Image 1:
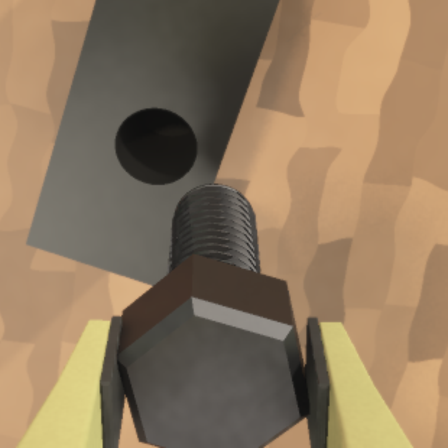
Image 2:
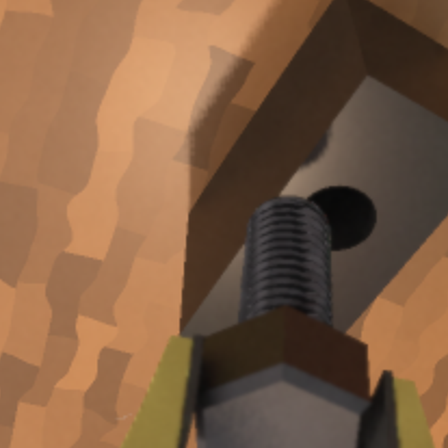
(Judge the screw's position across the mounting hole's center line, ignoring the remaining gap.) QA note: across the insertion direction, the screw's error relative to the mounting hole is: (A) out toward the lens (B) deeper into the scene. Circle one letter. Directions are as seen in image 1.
B
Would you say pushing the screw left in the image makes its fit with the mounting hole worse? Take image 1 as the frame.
No
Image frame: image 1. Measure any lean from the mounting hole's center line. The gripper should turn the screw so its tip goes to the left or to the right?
So the tip goes to the right.
